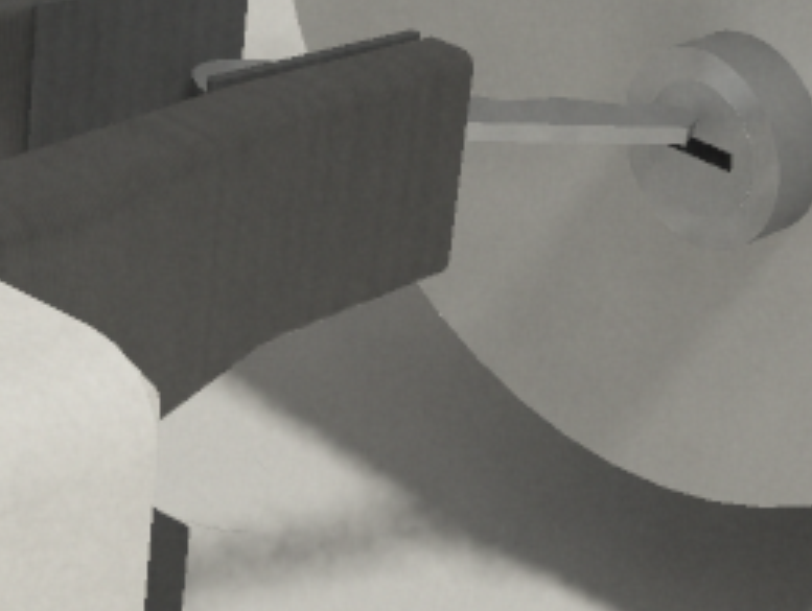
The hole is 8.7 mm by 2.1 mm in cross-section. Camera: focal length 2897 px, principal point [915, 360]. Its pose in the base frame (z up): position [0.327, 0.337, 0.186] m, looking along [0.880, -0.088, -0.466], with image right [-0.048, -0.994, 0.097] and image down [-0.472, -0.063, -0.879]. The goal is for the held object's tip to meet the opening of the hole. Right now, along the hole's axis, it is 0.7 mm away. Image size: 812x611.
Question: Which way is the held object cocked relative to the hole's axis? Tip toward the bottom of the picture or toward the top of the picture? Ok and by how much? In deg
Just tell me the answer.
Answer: Down, 18°
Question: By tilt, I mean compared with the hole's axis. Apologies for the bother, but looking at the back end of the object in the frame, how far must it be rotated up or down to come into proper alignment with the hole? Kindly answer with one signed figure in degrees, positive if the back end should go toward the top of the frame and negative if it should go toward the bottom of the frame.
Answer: -18°
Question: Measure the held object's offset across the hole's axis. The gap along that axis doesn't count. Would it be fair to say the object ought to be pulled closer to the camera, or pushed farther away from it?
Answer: pushed
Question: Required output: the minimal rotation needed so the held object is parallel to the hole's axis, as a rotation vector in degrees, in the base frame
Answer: [-7, -8, 15]
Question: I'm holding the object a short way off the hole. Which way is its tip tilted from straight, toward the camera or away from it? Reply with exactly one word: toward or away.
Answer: toward
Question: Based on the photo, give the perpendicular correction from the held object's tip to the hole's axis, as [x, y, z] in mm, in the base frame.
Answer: [-0.7, -0.8, -2.9]
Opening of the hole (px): [699, 149]
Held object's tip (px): [689, 120]
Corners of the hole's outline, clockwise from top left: [668, 125], [732, 154], [731, 173], [667, 145]
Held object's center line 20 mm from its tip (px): [515, 116]
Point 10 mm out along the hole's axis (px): [629, 175]
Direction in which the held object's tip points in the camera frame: [0.78, -0.03, 0.63]
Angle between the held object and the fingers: 21°
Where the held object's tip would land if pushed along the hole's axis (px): [693, 119]
